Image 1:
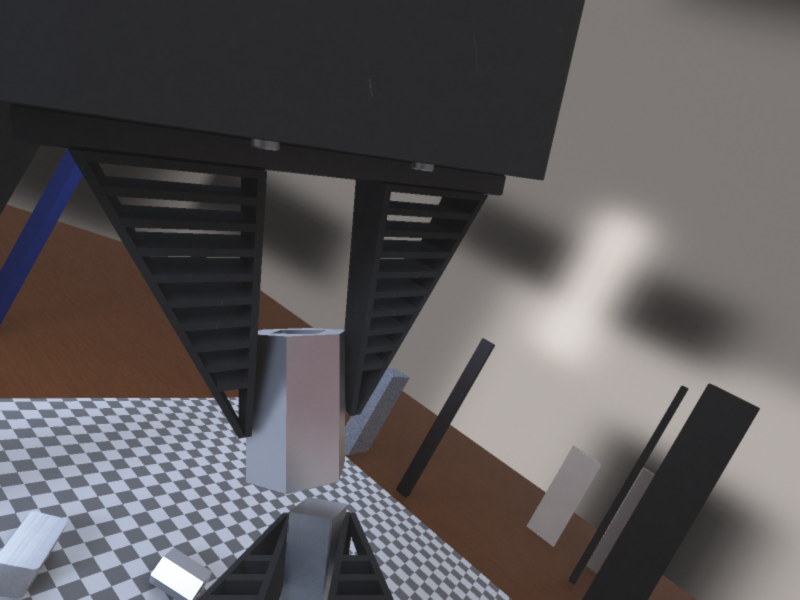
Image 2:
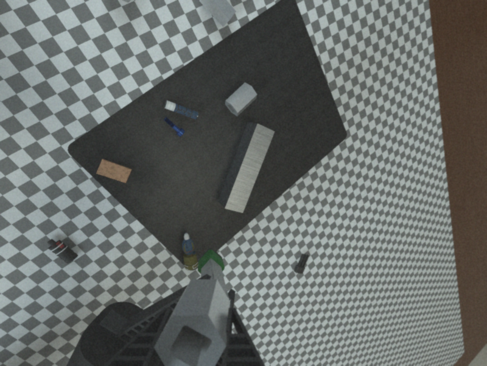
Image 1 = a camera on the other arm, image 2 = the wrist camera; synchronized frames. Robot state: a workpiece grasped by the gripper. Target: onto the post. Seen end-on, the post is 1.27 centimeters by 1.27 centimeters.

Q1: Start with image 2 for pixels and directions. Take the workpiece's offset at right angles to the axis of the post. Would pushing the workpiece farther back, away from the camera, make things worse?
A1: No
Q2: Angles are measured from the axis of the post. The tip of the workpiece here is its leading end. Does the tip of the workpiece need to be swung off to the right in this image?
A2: No.
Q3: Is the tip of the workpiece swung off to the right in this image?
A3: Yes.
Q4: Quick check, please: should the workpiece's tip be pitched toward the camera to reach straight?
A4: No
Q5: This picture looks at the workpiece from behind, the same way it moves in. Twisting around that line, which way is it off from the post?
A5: Counterclockwise.
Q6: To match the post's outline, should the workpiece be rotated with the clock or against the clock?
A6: with
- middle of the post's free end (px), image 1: x=319, y=507
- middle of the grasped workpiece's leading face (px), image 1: x=298, y=472
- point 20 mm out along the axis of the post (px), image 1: x=327, y=434
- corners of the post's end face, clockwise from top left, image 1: x=288, y=511, x=307, y=496, x=348, y=503, x=332, y=519
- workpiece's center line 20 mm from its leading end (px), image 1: x=298, y=401
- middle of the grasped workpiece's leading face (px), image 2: x=204, y=301
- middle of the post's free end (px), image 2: x=214, y=301
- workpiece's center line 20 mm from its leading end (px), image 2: x=198, y=320
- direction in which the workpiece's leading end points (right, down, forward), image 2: [-0.03, 0.01, 1.00]
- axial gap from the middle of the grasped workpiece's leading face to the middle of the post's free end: 9.1 mm
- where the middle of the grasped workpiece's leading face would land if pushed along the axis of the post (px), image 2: x=204, y=295
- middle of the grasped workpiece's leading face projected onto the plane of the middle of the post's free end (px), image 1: x=294, y=505
